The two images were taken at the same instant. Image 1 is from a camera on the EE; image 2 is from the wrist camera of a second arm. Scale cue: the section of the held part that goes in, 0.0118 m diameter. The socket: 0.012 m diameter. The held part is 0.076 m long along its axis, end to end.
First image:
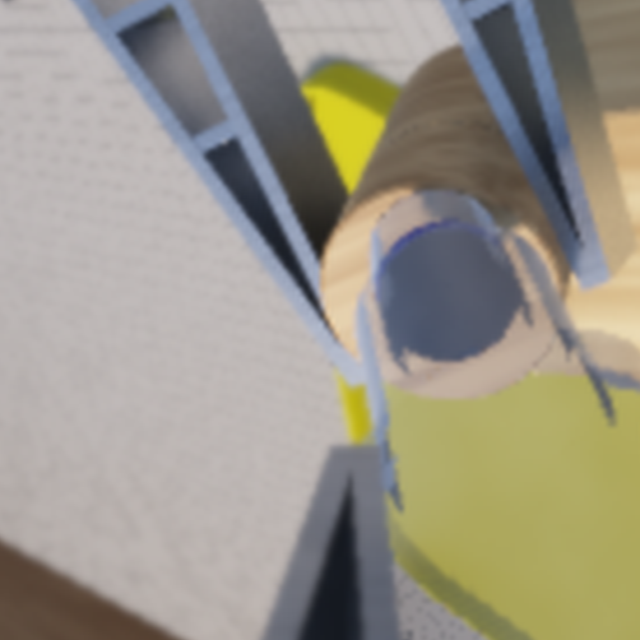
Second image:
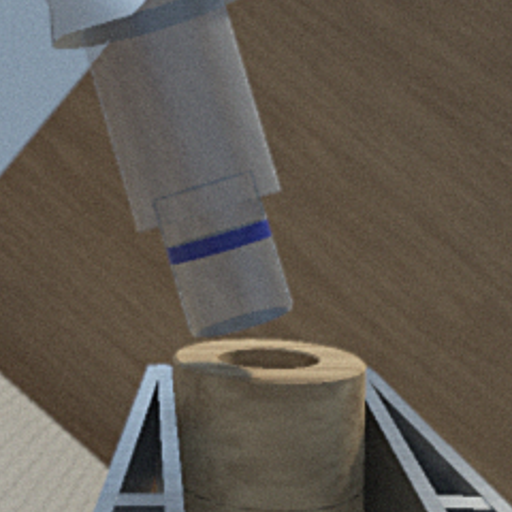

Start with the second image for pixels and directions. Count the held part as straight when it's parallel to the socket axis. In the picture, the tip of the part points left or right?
right
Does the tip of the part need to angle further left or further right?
Further left
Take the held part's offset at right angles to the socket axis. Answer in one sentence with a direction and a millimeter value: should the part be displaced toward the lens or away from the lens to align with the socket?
It should be displaced 6.8 mm away from the lens.
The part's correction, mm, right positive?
3.0 mm
